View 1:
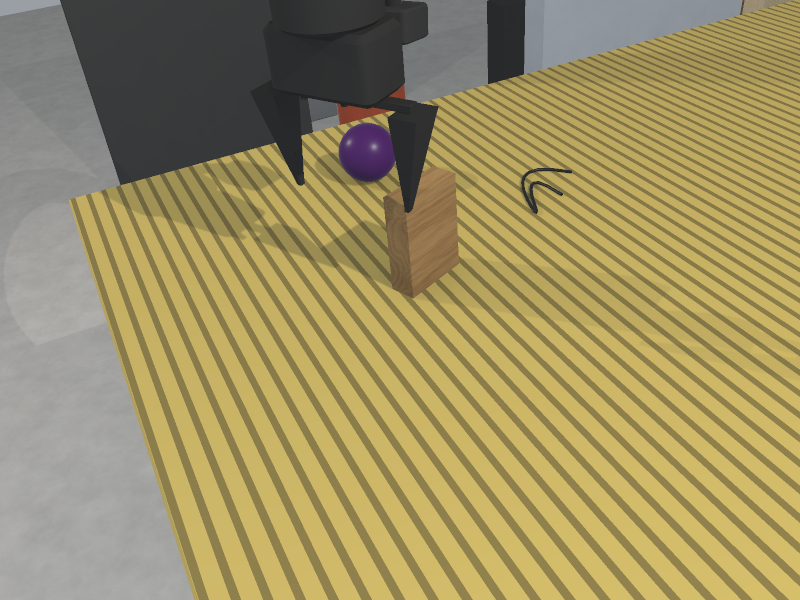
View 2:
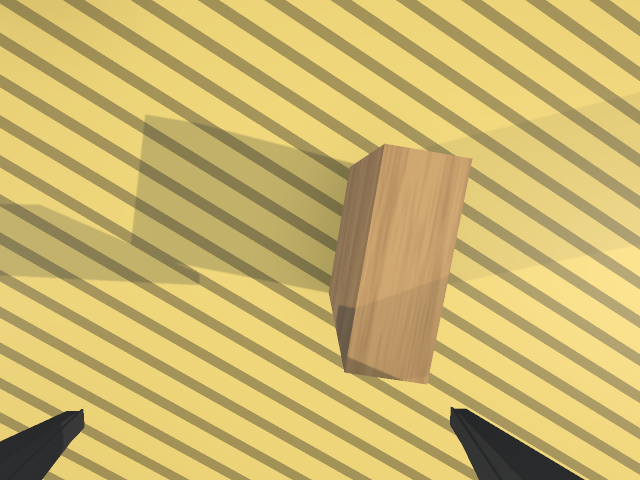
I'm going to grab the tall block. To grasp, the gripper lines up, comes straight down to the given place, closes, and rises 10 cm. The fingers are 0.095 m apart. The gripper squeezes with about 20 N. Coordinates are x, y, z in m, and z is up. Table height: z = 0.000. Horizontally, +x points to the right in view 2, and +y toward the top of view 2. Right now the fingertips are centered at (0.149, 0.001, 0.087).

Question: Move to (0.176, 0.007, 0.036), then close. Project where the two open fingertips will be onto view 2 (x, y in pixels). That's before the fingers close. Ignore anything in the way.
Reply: (227, 329) and (473, 329)

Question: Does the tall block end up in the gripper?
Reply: Yes.

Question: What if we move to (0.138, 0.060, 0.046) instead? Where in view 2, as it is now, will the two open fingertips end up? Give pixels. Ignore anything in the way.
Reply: (106, 190) and (384, 193)
